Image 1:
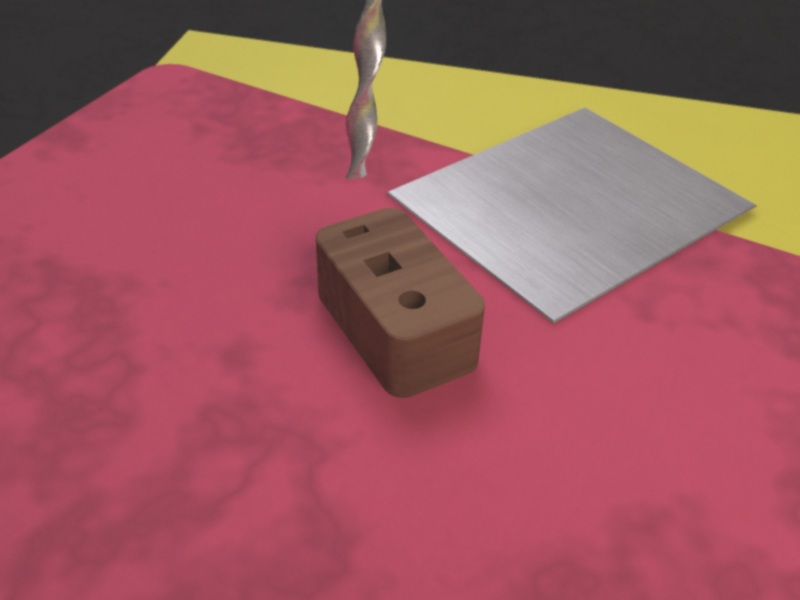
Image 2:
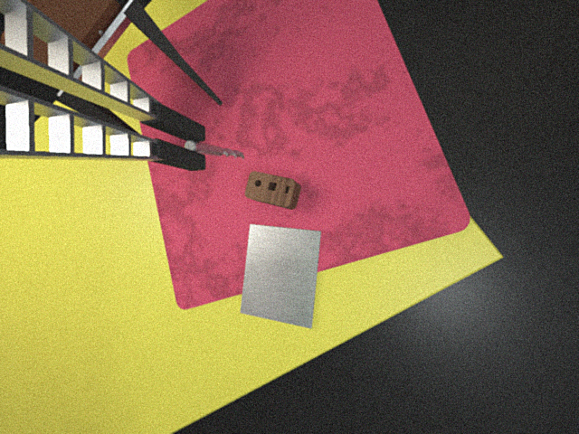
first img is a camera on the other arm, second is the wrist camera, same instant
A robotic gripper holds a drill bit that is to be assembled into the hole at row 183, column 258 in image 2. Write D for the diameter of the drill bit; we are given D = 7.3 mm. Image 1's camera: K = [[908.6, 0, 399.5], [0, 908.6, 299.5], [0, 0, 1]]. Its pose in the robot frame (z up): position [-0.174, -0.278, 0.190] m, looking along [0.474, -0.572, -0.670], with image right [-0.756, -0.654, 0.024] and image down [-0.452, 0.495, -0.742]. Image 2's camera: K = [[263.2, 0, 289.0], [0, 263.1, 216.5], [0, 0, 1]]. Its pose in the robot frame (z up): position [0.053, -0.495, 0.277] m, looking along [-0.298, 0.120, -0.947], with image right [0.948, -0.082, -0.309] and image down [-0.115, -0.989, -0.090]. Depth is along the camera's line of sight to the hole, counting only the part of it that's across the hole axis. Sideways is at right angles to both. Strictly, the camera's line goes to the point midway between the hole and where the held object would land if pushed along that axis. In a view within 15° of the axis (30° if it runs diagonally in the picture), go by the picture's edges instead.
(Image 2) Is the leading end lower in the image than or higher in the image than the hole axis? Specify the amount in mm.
15.9 mm higher
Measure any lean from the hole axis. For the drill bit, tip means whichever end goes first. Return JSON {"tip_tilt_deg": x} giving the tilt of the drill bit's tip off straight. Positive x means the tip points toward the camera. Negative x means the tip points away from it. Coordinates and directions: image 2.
{"tip_tilt_deg": -14}
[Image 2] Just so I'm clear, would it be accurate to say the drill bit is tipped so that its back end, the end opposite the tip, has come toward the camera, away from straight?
Yes
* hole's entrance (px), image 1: (412, 299)
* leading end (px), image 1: (356, 175)
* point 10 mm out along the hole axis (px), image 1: (413, 272)
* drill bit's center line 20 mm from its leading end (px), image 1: (364, 91)
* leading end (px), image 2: (242, 155)
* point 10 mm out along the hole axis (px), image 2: (253, 181)
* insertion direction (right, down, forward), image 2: [0.31, 0.09, 0.95]
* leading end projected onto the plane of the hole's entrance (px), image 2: (262, 168)
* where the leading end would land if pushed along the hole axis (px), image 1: (357, 316)
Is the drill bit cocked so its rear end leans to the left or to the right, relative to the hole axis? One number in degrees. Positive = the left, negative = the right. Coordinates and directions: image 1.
-5
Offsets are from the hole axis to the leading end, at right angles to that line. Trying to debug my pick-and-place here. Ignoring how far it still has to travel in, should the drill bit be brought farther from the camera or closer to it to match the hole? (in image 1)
Farther
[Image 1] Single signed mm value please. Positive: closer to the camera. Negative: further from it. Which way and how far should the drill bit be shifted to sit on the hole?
-7.0
